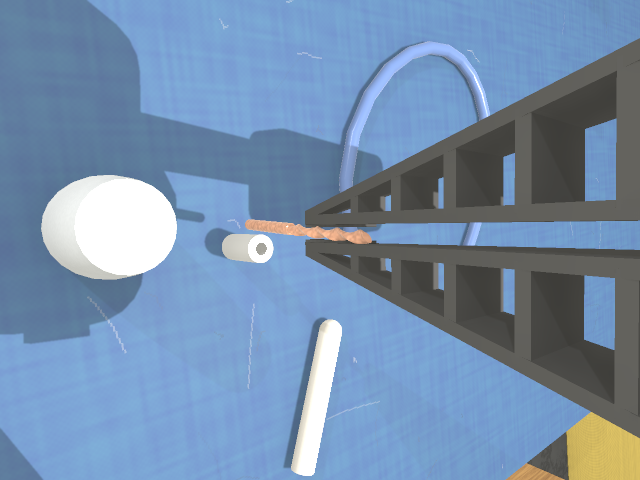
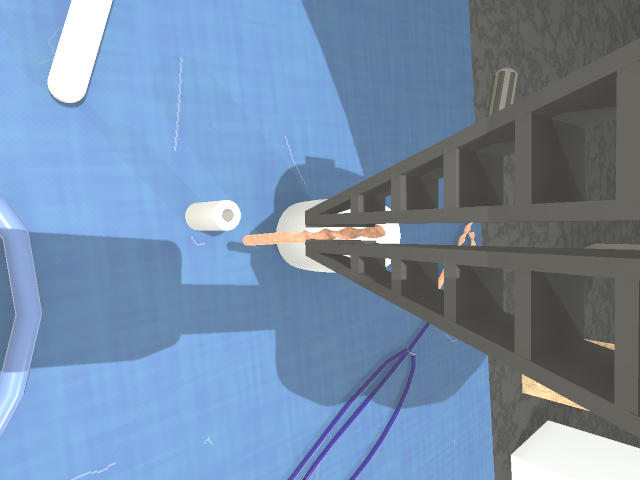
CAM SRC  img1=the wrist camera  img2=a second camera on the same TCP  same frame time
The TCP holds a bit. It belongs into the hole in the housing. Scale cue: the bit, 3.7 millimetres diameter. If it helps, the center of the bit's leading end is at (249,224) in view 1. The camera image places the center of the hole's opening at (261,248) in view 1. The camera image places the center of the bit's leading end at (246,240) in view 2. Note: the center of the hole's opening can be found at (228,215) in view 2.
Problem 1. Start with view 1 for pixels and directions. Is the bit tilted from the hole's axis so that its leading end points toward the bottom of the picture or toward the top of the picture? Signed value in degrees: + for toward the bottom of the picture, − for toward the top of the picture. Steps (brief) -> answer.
Leading end at (249,224)
50 mm back along its center line: (335,234)
If it were straight, that would be at (337,222)
The difference has a component of 11.2 px toward the bottom of the picture
At about 3.78 px/mm, that's 11.2 / 3.78 = 3.0 mm
Its rear end leans asin(3.0 / 50) = 3° that way, so its leading end points toward the top of the picture
Answer: -3

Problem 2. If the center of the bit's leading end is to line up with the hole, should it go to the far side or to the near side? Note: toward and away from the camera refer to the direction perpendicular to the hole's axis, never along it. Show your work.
View 1: leading end at (249,224), hole at (261,248)
View 2: leading end at (246,240), hole at (228,215)
Let g be the gap along the axis, d the offset away from view 1's camera, and s the offset downward in view 1
s ≈ -8.6 mm
In view 1 it looks -4.9 mm out along the axis: 0.49 g + 0.87 d + 0.05 s = -4.9
In view 2 it looks 5.9 mm out along the axis: 0.49 g - 0.87 d + 0.08 s = 5.9
Solving: g = 2.2 mm, d = -6.4 mm
Answer: Far side

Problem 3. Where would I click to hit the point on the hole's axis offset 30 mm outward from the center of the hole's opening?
(308,252)

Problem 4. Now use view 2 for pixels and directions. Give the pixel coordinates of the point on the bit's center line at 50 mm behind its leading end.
(346,233)

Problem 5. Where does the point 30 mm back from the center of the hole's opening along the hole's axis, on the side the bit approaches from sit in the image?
(278,212)

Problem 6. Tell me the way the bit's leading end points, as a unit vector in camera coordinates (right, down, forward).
[-0.66, 0.05, 0.75]

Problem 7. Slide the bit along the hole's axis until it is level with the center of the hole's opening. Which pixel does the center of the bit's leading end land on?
(243,240)

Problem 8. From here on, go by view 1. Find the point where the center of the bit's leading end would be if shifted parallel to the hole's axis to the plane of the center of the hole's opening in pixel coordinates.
(246,224)

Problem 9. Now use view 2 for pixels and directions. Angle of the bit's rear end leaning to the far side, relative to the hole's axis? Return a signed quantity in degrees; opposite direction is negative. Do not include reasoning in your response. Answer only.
+1

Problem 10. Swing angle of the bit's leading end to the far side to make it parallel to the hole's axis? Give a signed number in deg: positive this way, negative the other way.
+1
